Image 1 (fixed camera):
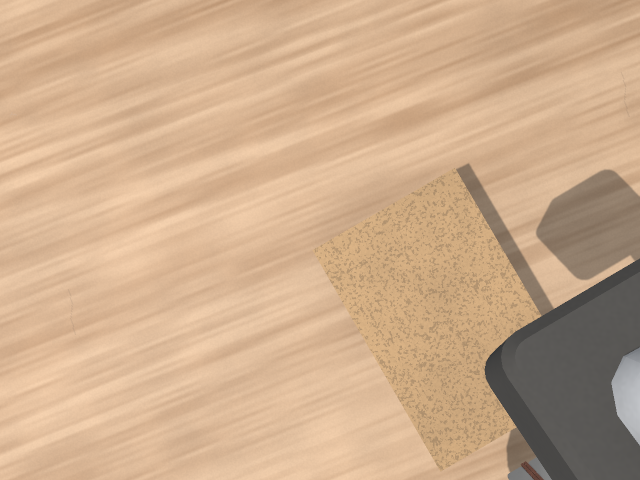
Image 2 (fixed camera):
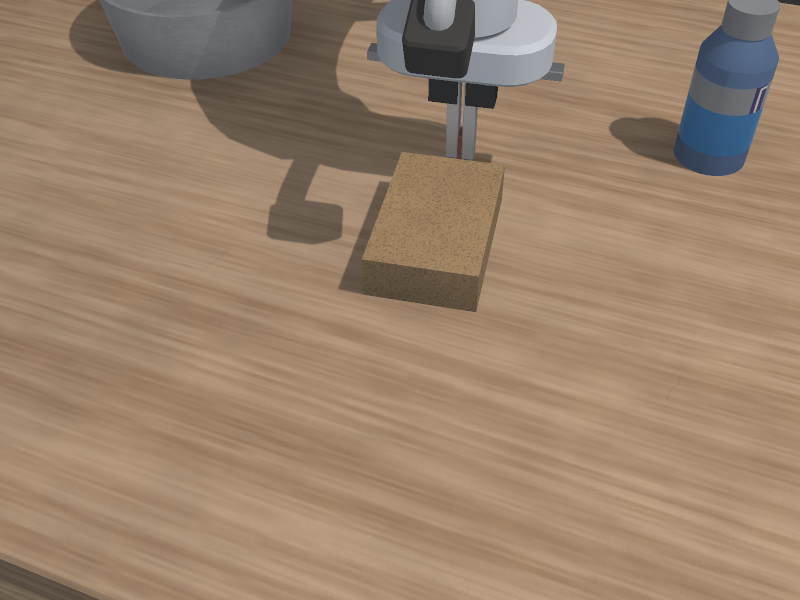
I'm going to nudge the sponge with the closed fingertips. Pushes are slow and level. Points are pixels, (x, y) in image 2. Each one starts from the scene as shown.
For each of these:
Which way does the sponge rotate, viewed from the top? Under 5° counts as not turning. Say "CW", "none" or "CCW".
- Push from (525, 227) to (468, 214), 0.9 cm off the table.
CCW
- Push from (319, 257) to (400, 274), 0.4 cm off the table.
CCW
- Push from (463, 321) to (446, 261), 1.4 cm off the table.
none
